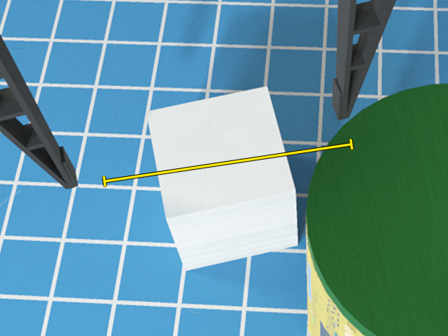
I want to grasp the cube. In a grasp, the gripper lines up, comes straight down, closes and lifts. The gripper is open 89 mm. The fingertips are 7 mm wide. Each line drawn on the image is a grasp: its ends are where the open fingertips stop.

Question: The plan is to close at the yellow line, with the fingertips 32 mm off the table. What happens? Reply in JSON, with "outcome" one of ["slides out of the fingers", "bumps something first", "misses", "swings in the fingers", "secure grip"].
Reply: {"outcome": "secure grip"}
